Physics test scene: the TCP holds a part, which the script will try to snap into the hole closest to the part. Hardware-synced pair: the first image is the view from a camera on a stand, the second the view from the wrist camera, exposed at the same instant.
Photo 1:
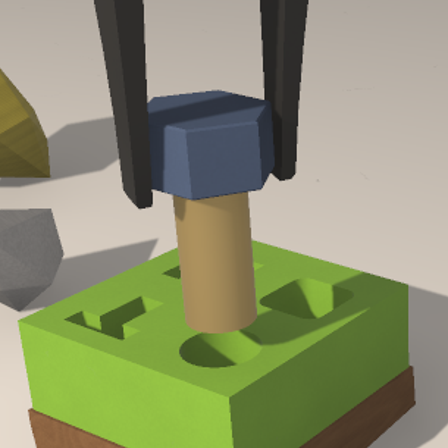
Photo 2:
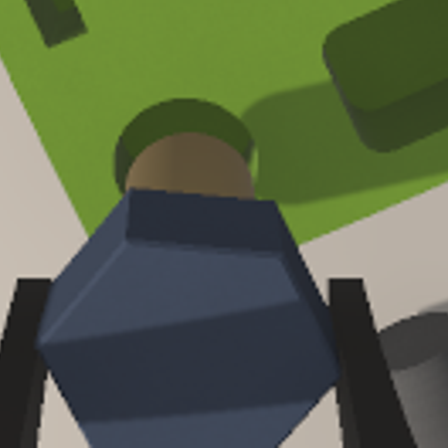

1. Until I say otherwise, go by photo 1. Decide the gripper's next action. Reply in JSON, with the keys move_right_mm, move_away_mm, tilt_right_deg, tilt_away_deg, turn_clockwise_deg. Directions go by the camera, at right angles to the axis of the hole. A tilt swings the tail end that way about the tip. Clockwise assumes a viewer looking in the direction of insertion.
{"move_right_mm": -0.7, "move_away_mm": 0.4, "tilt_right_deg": 0, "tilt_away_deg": 0, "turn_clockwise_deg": 0}
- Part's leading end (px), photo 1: x=221, y=317
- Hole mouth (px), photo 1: x=221, y=347
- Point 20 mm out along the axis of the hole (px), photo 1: x=214, y=273
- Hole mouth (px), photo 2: x=185, y=165
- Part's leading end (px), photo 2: x=189, y=191
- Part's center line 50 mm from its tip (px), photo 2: x=189, y=356
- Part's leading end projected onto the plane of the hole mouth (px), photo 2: x=189, y=169
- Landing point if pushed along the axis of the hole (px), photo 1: x=224, y=348
